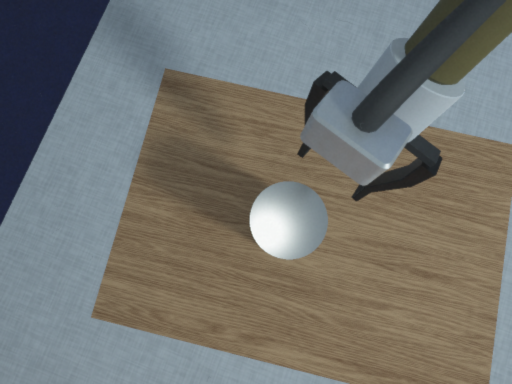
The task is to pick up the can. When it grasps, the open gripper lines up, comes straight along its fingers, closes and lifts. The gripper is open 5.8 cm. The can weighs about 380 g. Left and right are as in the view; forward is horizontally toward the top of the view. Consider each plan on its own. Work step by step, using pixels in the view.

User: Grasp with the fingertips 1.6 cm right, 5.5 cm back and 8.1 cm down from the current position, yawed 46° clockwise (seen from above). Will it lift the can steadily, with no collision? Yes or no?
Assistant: Open fingertips: (327, 207) and (332, 255)
Their height above the table: 3.2 cm
Way in: clear.
Between the pads: nothing. They close 1.2 cm to the side of it.
Answer: No

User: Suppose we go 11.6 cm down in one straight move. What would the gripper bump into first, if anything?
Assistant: Path of the gripper's tip: (330, 171) to (310, 189)
Height above the table: 11.3 cm to -0.3 cm
After 10.8 cm, a finger hits the table at (294, 168).
Answer: The table
